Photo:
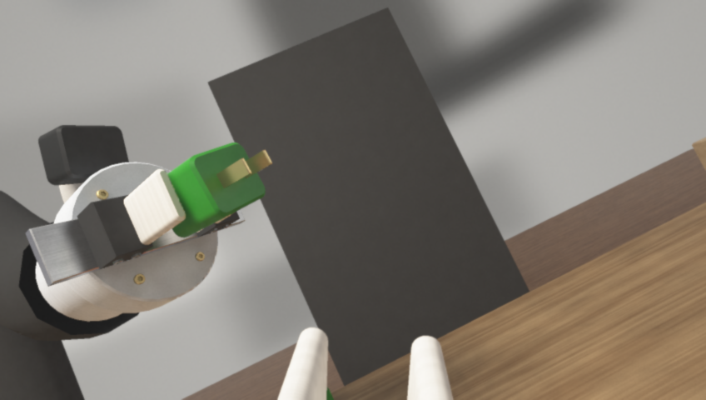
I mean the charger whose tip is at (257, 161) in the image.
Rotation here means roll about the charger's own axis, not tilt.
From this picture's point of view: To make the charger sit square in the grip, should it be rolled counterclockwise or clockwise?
Clockwise
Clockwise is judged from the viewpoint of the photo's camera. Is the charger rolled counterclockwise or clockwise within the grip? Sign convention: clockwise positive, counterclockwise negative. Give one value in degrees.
-9
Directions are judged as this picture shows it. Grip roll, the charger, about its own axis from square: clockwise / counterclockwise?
Counterclockwise
